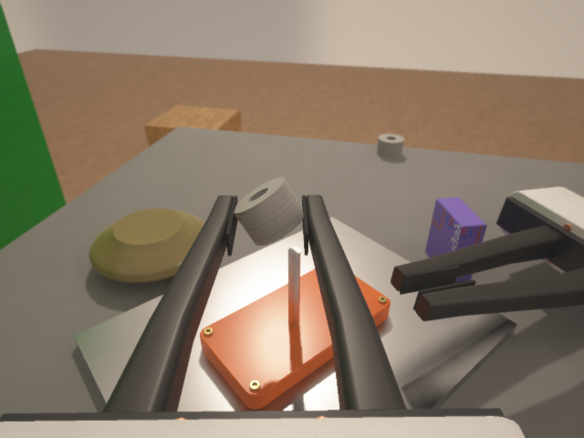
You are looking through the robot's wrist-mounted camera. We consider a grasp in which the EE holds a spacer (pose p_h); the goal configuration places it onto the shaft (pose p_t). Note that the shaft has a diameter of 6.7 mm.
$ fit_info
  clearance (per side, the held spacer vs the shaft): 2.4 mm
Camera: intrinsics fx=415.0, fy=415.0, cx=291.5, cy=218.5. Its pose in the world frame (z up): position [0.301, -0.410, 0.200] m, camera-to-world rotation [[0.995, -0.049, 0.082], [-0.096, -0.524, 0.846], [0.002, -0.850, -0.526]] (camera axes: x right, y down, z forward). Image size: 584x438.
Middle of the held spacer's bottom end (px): (280, 227)
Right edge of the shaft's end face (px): (300, 250)
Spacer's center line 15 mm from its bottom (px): (264, 203)
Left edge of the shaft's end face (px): (287, 250)
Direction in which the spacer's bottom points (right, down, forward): [0.52, 0.80, 0.31]
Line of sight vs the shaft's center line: 54 degrees
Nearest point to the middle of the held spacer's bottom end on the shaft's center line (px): (294, 228)
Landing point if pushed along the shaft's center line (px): (280, 248)
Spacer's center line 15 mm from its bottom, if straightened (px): (279, 201)
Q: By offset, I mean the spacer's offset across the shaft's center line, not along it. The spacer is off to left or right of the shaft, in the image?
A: Left
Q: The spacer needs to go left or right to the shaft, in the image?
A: Right
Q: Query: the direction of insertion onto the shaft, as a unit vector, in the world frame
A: [0.00, 0.00, -1.00]
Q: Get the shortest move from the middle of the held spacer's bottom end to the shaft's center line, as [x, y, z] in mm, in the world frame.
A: [7.2, -2.0, 0.0]
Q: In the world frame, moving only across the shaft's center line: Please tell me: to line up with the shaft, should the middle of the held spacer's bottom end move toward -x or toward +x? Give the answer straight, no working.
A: +x
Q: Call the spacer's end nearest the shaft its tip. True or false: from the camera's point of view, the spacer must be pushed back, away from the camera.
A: False
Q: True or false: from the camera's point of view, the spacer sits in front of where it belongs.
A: False
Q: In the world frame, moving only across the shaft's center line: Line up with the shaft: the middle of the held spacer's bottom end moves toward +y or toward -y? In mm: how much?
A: 2.0 mm -y
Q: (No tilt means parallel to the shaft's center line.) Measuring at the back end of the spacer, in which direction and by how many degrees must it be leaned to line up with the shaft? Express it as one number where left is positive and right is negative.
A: -31°
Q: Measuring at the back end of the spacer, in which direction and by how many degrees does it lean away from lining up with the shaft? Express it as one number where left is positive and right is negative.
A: +31°
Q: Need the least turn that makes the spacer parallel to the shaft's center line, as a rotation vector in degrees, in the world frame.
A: [12, 30, 0]
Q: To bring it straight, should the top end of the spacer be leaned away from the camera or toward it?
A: Lean it 11 degrees toward the camera.
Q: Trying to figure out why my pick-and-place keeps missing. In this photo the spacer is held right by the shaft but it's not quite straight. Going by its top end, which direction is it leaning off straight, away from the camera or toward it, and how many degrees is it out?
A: Away from the camera, 11°
